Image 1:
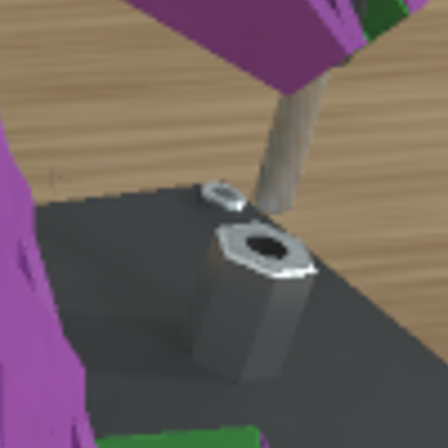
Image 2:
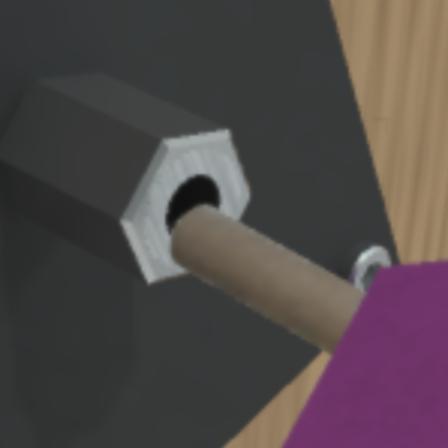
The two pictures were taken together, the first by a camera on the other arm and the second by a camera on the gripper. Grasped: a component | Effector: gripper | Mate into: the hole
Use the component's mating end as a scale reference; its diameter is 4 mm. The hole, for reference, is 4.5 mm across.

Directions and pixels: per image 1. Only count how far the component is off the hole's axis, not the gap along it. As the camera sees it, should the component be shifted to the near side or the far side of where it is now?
the near side

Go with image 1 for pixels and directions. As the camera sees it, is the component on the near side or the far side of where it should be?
the far side

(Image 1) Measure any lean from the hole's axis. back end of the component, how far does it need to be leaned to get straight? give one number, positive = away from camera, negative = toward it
+5°

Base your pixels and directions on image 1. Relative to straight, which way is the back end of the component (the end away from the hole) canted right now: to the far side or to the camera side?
Camera side

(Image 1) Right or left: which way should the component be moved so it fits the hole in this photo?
right

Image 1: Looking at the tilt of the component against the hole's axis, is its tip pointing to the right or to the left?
Right

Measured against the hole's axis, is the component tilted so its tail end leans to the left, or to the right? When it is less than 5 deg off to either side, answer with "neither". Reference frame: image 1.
neither
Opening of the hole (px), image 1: [267, 246]
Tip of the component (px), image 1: [270, 206]
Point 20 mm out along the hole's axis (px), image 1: [330, 66]
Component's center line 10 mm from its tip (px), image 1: [294, 119]
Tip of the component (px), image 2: [187, 232]
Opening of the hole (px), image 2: [192, 208]
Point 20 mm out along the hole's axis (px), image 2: [440, 330]
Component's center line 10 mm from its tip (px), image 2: [314, 304]
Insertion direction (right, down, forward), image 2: [-0.78, -0.38, 0.50]
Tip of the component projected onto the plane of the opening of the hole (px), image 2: [155, 215]
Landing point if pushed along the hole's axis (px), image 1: [262, 231]

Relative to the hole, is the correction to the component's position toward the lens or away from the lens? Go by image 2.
Away from the lens

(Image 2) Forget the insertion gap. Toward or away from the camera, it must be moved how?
Away from the camera
